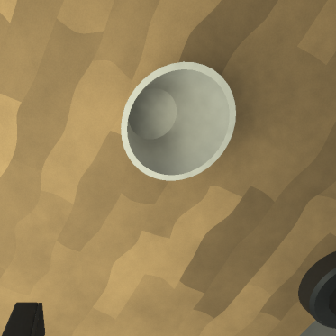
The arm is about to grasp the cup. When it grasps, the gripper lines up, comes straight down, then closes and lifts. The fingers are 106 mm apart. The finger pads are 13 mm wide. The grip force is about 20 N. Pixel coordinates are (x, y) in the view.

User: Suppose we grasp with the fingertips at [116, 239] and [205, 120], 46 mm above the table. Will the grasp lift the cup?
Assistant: No
